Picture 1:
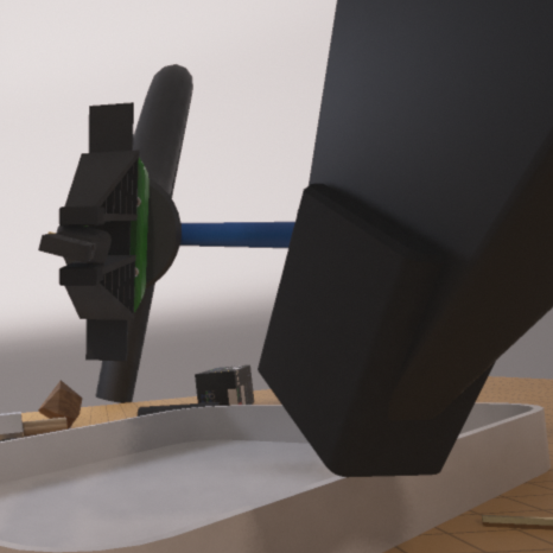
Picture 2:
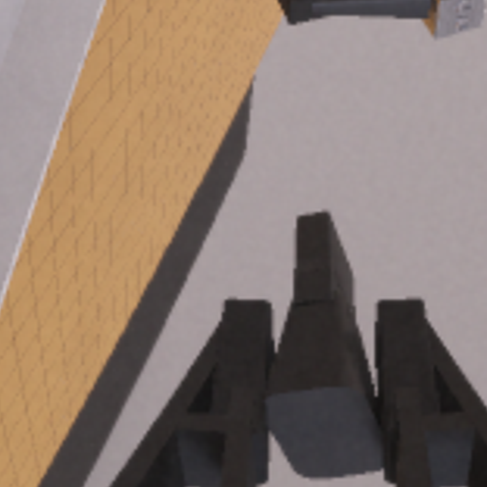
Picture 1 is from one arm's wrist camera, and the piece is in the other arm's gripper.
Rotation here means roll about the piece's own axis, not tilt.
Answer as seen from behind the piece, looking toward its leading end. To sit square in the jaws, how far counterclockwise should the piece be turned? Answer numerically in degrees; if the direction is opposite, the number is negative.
-15
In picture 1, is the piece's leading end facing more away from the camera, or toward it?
toward
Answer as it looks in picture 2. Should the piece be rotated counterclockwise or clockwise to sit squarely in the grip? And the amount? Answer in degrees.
clockwise, 15 deg
